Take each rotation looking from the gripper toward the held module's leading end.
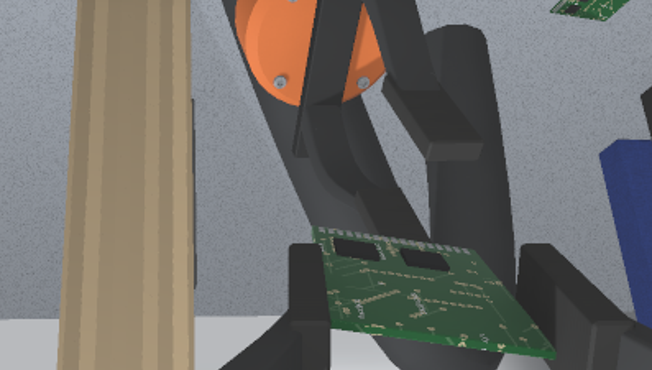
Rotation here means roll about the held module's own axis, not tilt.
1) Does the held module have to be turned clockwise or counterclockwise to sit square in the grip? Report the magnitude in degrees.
counterclockwise, 9 degrees
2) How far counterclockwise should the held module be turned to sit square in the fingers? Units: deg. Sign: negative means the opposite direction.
+9
